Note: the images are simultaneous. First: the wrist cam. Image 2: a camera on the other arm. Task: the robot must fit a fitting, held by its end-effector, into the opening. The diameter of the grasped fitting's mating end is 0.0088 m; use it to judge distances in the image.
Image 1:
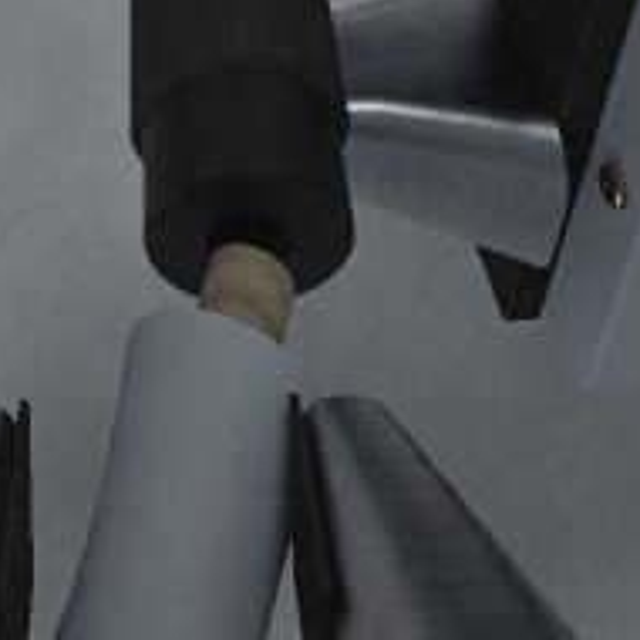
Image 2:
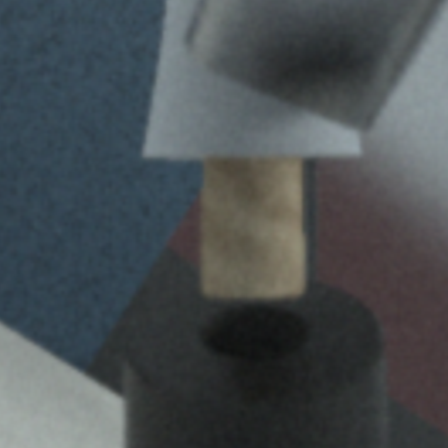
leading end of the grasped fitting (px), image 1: x=252, y=274

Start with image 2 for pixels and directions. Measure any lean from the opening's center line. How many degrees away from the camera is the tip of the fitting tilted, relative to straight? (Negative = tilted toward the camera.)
-20°
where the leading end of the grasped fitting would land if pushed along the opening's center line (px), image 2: x=253, y=331
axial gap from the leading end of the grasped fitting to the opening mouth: 3.0 mm
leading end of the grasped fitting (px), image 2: x=252, y=293
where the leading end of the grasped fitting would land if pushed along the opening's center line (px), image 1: x=250, y=243
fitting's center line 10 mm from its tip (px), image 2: x=252, y=161
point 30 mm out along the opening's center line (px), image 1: x=284, y=631
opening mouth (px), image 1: x=249, y=243
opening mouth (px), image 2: x=254, y=331

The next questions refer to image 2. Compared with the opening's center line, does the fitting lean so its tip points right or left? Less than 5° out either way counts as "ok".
ok

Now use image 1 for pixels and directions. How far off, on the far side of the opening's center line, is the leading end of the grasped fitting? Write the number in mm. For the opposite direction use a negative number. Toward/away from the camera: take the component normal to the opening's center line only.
0.1

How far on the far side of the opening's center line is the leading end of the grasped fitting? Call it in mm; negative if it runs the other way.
0.1

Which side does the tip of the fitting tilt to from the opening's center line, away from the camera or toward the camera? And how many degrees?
away, 4°

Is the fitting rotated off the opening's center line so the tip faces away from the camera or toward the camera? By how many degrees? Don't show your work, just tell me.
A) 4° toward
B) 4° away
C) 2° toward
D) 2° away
B

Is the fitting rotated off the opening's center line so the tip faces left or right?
right

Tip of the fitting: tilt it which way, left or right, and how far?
19° to the left
